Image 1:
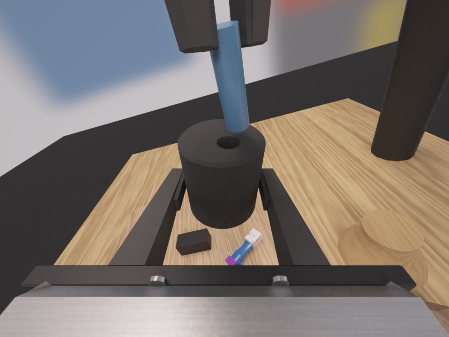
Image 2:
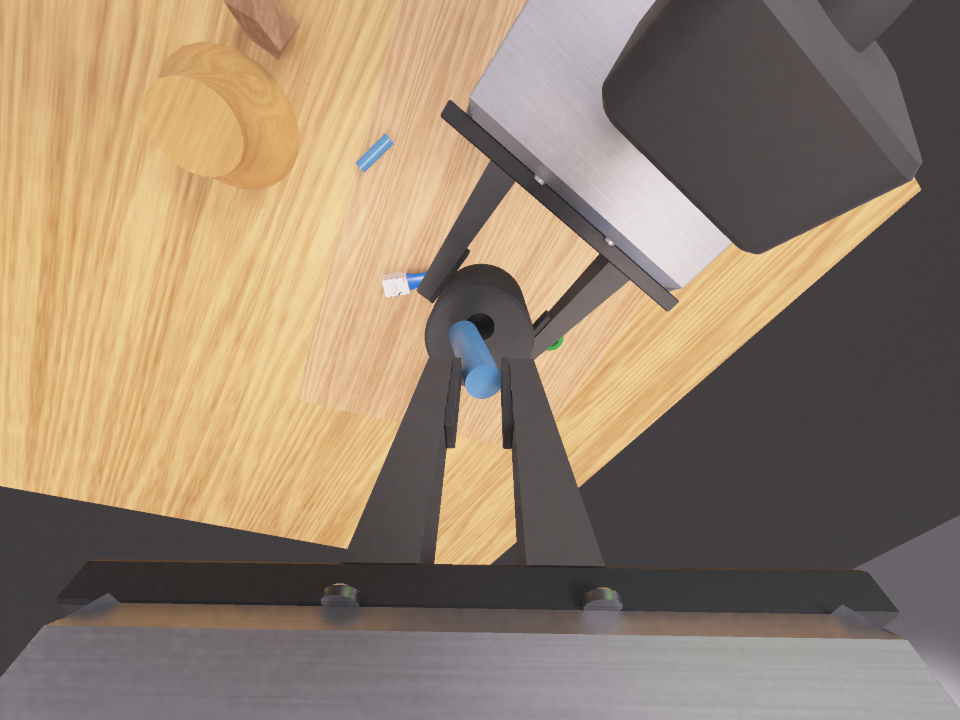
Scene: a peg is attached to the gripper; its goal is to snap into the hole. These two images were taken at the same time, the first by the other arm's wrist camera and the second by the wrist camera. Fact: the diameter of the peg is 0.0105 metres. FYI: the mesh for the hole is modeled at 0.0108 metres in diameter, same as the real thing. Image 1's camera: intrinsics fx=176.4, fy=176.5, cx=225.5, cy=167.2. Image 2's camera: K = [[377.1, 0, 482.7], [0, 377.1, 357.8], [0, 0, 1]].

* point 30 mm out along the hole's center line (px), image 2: [477, 360]
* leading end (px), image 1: [237, 125]
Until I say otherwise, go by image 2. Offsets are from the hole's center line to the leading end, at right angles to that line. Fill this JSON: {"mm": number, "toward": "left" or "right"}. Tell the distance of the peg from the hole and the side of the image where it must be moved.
{"mm": 5.7, "toward": "right"}
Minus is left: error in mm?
-5.7 mm
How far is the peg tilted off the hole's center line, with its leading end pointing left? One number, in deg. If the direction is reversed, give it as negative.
12.6
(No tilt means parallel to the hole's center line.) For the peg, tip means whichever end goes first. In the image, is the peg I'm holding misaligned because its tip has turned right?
No
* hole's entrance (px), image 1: [228, 142]
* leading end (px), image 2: [463, 334]
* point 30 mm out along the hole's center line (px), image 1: [229, 68]
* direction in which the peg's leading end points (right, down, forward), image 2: [-0.20, -0.42, 0.89]
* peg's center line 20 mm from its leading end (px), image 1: [230, 79]
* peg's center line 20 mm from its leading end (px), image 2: [473, 358]
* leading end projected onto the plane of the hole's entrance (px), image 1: [237, 137]
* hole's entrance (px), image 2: [480, 327]
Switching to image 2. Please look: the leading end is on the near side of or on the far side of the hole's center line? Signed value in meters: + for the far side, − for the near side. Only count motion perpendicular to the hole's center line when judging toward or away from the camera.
0.0014
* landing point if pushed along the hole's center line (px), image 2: [464, 328]
